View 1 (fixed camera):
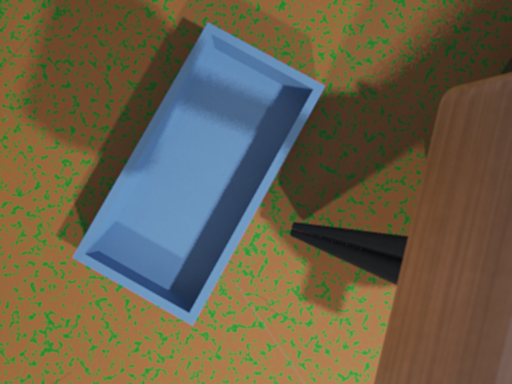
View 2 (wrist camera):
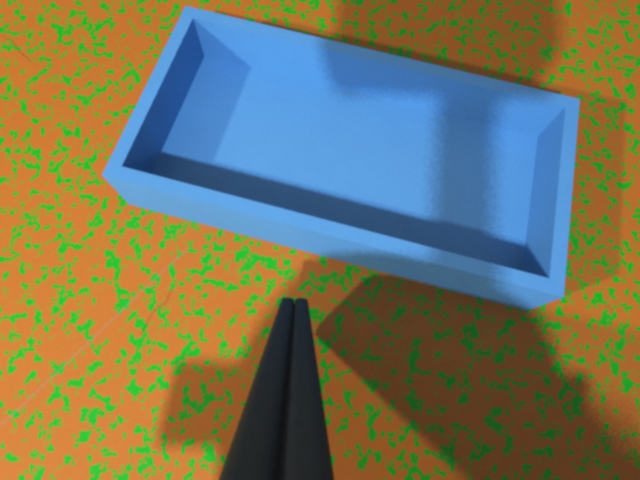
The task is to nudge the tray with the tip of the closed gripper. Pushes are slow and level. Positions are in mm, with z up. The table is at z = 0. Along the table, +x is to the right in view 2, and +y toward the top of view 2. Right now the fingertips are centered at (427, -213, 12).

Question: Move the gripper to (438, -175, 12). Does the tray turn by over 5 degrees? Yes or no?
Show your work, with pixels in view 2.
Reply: The push goes from (294, 318) to (337, 187).
In view 2, it goes mostly up.
The center of mass is at (349, 158). Projected to the push's height, it's at (350, 149).
The push's line passes through the center of mass.
Pushing up, through the center of mass, slides it with almost no turn.
Answer: No

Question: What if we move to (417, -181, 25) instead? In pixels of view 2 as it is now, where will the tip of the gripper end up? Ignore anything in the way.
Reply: (257, 185)

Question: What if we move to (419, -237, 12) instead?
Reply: (262, 419)

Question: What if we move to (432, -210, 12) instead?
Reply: (315, 307)
